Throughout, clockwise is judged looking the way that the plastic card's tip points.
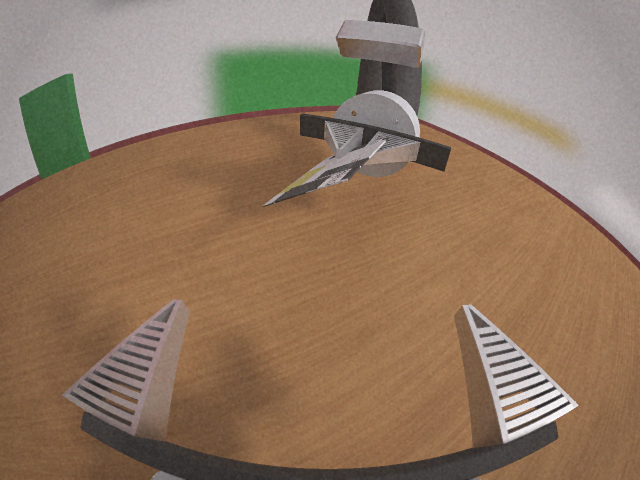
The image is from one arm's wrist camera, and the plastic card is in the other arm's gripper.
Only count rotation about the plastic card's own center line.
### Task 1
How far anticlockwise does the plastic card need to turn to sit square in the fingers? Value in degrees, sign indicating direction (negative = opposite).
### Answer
31
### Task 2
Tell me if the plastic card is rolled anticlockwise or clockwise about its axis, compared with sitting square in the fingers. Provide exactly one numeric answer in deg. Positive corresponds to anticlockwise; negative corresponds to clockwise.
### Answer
-31
